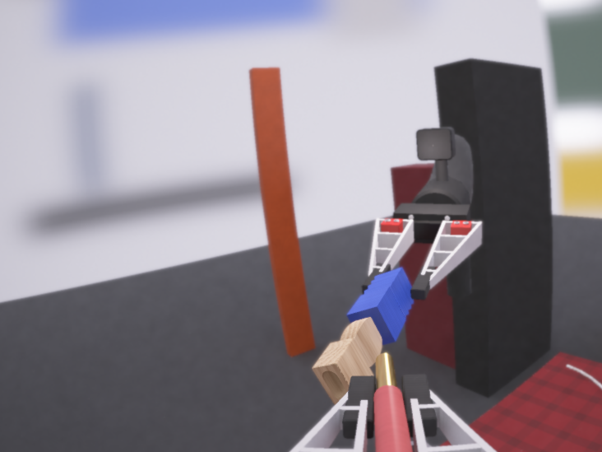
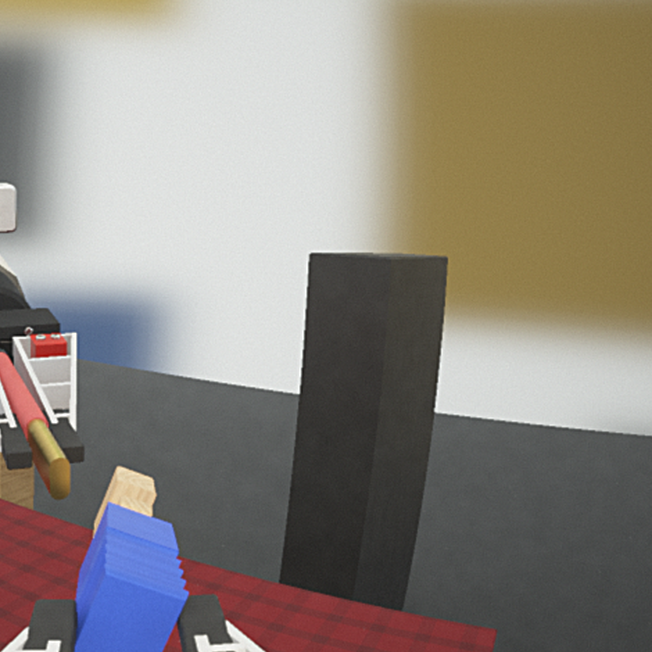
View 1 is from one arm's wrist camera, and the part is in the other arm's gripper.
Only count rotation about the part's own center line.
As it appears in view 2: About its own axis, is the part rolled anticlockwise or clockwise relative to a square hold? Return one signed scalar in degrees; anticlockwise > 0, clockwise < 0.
-22.9
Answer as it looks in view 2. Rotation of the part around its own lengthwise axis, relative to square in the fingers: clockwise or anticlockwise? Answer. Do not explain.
clockwise
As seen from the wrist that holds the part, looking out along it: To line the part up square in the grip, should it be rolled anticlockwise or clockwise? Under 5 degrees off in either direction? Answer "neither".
anticlockwise
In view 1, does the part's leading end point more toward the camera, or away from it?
toward
